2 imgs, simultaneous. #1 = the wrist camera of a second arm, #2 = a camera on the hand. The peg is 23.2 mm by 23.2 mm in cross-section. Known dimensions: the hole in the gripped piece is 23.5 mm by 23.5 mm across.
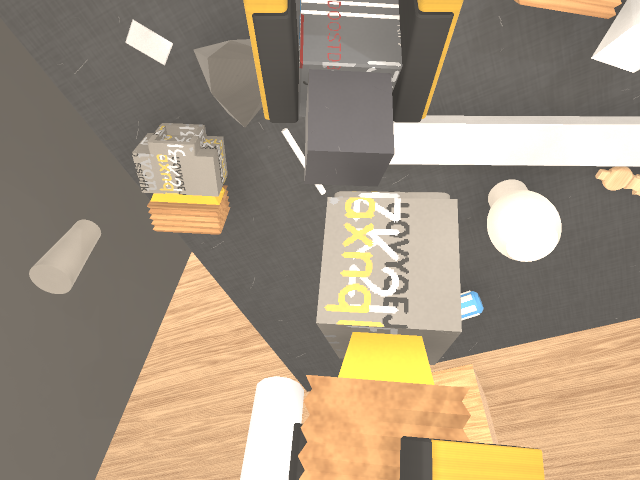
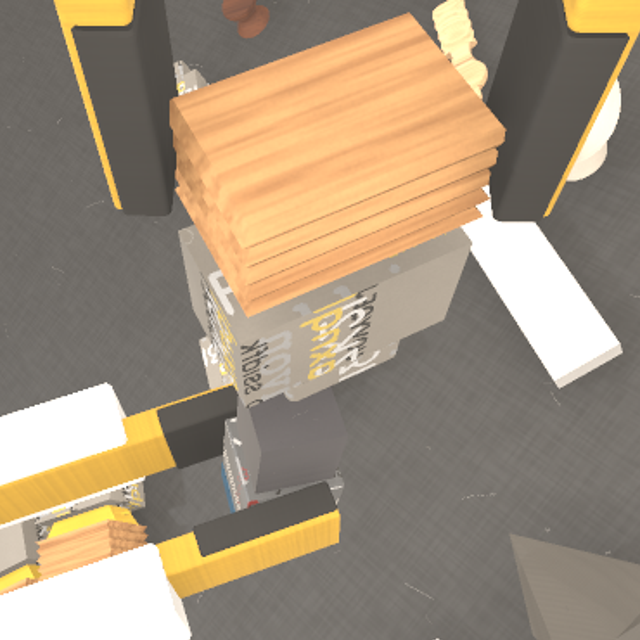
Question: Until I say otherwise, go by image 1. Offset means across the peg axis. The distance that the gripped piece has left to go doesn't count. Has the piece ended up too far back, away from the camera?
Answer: Yes

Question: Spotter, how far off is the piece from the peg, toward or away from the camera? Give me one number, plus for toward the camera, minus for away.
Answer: -11.9 mm

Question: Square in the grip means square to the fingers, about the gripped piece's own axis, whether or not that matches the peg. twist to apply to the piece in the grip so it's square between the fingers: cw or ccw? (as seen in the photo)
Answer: cw

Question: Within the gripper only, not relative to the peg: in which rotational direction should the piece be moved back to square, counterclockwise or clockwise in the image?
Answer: Clockwise

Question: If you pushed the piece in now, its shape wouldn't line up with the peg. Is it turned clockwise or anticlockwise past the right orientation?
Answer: It's turned anticlockwise past it.

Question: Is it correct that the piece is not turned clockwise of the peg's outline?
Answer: Yes

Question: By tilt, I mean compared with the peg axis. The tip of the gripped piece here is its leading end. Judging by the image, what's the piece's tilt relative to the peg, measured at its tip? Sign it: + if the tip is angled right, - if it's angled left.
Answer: 3.7°

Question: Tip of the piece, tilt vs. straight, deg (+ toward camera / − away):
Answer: -7.6°
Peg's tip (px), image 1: (345, 170)
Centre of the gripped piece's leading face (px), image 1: (390, 216)
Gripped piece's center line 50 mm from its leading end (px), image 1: (385, 387)
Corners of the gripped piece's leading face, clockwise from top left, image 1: (333, 190), (451, 191), (437, 237), (343, 235)
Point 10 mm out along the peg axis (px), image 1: (346, 202)
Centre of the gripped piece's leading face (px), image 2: (316, 331)
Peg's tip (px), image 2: (293, 406)
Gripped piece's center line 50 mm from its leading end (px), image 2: (327, 205)
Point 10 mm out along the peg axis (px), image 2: (297, 385)
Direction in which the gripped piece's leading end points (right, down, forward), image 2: [0.00, 0.41, 0.91]
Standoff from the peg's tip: 10.5 mm
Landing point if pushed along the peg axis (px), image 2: (311, 354)
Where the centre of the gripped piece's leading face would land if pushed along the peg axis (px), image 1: (389, 184)

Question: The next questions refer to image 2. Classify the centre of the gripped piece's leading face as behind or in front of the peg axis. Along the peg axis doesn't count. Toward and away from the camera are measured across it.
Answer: Behind

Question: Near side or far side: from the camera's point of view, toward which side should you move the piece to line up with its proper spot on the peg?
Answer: Near side
